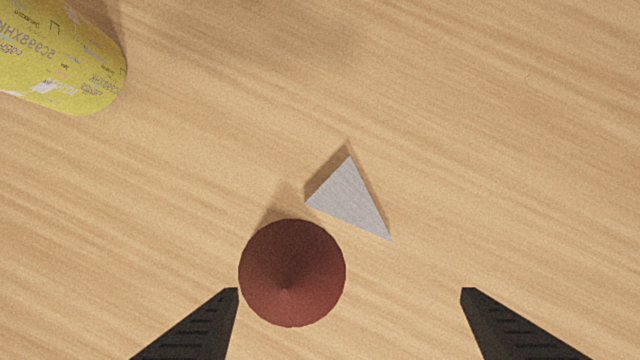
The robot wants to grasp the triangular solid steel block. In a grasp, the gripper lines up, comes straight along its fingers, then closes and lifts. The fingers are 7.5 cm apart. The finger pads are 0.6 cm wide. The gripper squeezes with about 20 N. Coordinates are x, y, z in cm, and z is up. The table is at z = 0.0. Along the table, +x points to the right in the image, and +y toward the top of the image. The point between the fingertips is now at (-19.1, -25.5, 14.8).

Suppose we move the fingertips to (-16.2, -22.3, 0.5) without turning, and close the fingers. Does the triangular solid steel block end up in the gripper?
No

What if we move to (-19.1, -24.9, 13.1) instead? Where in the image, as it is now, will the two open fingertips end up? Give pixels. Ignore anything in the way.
(248, 269) and (443, 269)

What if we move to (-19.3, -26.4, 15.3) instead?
(227, 328) and (460, 328)

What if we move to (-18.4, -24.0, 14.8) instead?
(260, 250) and (480, 250)

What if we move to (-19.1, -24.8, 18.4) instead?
(207, 302) and (515, 301)

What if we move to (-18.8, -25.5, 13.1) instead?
(253, 284) and (450, 284)

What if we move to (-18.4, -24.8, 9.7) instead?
(276, 254) and (434, 254)

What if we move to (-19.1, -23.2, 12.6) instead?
(251, 223) and (438, 223)
